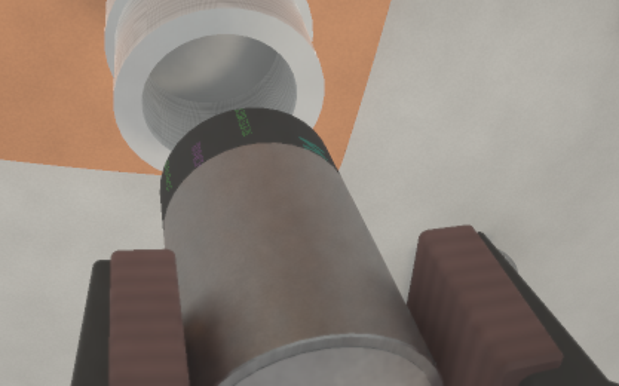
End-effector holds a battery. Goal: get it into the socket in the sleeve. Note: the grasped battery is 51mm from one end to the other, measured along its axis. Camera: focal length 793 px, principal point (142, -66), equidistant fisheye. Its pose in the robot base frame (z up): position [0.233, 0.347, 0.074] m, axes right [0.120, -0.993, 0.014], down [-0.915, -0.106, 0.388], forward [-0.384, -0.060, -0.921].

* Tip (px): (247, 184)
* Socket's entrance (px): (219, 101)
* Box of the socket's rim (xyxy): [141, 34, 296, 161]
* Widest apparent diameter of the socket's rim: 156 px
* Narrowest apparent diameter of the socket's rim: 126 px
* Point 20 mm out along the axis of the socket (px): (232, 177)
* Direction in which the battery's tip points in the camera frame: [-0.03, -0.21, 0.98]
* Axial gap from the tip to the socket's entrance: 20 mm
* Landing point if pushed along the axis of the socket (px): (232, 106)
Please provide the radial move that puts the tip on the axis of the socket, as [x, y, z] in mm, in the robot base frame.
[0.8, 2.3, 0.0]
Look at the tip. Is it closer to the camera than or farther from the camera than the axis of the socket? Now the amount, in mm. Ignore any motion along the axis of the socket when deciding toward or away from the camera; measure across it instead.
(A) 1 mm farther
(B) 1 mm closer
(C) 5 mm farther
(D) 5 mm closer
A
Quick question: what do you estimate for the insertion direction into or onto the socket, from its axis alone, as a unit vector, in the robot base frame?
[0.00, 0.00, -1.00]
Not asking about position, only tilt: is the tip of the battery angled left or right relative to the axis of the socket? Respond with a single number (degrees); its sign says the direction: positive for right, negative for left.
-2.8
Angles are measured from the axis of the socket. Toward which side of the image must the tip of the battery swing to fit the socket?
Right
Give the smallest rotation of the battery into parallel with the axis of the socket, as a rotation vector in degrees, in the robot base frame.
[1, -11, 0]
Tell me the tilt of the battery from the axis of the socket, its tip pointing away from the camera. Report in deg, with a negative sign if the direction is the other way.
10.4
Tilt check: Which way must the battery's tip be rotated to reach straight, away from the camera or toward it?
The tip must be rotated 10.4° toward the camera.
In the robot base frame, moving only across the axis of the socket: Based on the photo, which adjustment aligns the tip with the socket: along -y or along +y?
+y
